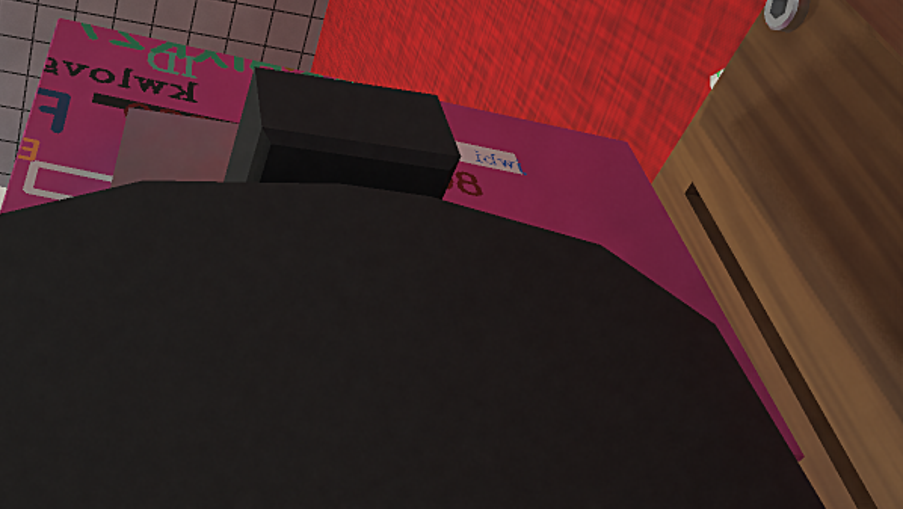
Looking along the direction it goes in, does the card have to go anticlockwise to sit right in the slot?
No
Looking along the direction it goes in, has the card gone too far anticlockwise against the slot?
Yes
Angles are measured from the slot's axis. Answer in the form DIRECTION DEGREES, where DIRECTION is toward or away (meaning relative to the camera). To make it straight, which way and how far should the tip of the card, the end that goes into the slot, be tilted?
toward 1.5
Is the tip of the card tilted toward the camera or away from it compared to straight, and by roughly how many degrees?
Away from the camera, 1.5°
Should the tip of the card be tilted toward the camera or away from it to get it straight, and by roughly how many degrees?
Toward the camera, 1.5°
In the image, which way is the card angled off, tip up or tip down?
Tip down
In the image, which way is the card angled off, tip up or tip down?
Tip down
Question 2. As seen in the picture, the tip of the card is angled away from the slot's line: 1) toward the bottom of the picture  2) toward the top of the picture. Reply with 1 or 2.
1
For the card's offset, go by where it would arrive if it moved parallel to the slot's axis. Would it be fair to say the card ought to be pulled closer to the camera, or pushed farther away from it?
pulled
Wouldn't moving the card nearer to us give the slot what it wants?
Yes
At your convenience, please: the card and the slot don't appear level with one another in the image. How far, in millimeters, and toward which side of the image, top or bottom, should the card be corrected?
Toward the bottom, 6.2 mm
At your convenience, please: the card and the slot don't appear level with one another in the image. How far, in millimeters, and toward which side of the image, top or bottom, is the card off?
Toward the top, 6.2 mm
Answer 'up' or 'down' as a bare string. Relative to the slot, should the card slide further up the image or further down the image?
down
